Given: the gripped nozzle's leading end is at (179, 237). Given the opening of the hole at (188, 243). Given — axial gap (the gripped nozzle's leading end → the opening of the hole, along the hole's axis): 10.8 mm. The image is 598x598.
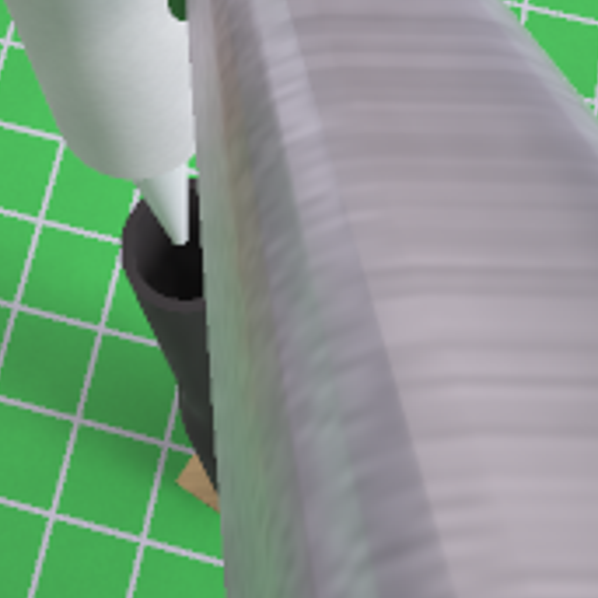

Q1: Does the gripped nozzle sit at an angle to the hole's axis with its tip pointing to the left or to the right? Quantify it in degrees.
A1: left, 1 degree
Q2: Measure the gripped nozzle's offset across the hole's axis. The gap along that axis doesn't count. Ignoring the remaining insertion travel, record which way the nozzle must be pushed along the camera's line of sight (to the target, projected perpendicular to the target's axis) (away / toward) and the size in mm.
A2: Away, 3.8 mm
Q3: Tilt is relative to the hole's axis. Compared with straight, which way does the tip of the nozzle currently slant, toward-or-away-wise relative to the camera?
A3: Away from the camera
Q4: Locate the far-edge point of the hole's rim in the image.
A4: (168, 193)
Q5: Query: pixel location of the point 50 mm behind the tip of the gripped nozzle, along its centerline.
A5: (119, 45)
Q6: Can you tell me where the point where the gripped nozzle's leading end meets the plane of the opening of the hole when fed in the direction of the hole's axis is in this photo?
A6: (196, 277)
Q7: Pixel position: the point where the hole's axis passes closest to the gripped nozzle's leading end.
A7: (171, 202)
